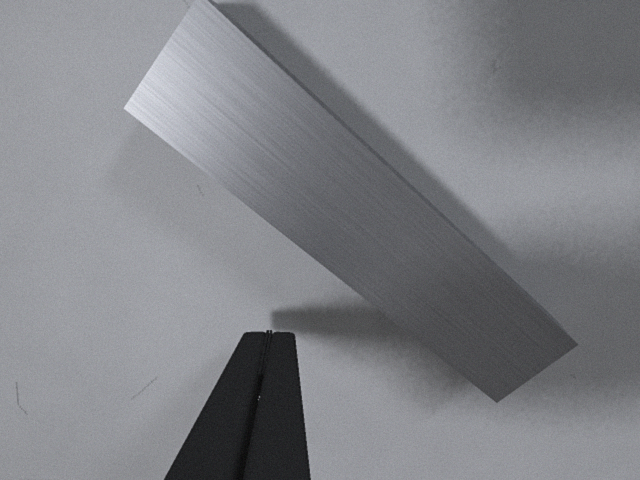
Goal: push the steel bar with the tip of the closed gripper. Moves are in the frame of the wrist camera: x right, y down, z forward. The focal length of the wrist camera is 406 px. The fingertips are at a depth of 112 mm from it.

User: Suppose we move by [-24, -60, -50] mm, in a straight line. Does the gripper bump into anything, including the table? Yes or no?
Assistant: No
